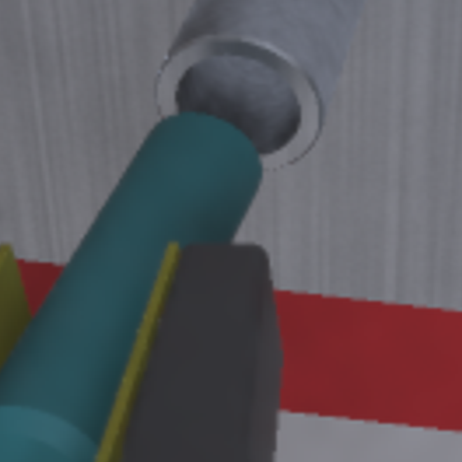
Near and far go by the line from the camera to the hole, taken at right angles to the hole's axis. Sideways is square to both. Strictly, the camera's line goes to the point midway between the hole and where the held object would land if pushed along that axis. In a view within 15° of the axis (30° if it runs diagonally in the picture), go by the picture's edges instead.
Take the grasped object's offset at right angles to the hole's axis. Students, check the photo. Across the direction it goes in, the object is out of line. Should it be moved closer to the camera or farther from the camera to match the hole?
Closer
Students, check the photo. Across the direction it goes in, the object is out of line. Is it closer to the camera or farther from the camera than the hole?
Farther
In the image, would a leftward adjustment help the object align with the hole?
No
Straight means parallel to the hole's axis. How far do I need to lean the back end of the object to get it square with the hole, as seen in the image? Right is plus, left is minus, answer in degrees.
4°
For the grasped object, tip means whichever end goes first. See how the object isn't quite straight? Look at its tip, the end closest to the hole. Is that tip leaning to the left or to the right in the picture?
Right
